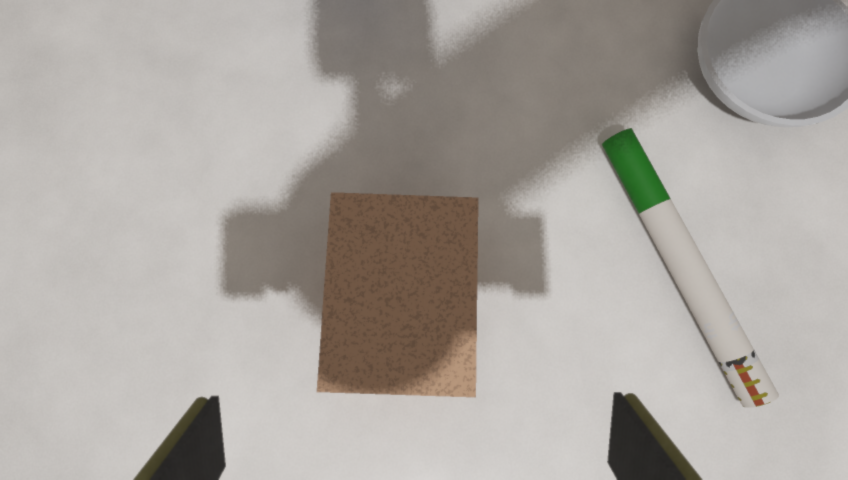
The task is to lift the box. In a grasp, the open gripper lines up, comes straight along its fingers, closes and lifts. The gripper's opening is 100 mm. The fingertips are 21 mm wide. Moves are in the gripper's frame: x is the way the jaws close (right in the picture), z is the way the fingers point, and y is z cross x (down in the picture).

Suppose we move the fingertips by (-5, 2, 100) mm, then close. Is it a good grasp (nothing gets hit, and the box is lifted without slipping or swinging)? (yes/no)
yes
